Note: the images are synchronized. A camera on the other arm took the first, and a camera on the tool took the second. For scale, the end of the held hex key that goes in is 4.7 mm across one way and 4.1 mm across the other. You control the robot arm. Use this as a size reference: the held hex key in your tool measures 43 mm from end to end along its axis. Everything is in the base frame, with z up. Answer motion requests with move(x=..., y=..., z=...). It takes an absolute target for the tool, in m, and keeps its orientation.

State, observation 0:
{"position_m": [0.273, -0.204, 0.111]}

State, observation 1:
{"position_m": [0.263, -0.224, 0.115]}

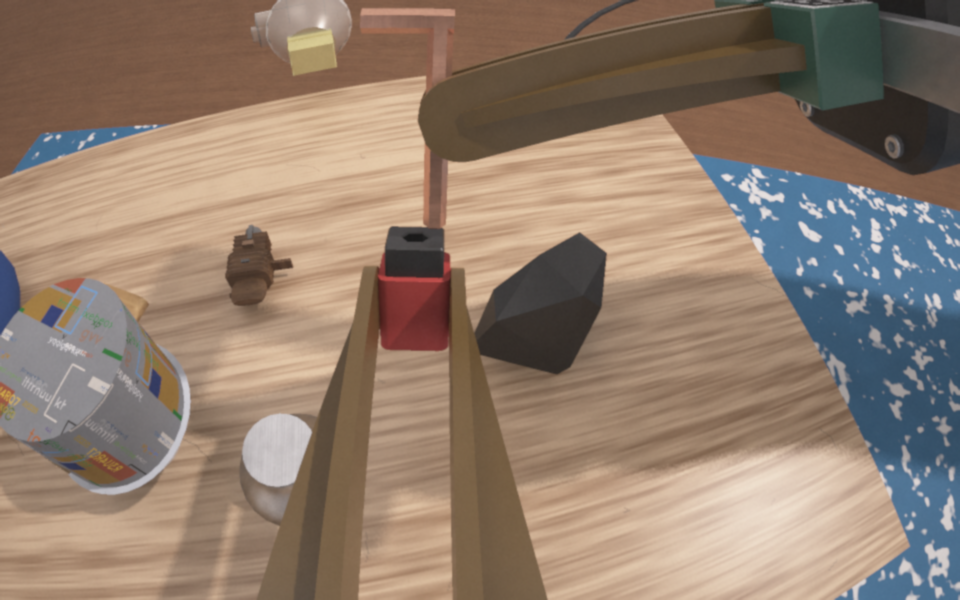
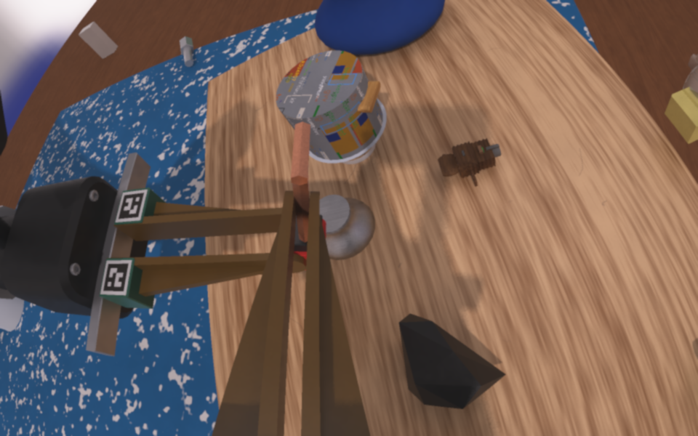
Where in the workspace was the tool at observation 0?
[0.273, -0.204, 0.111]
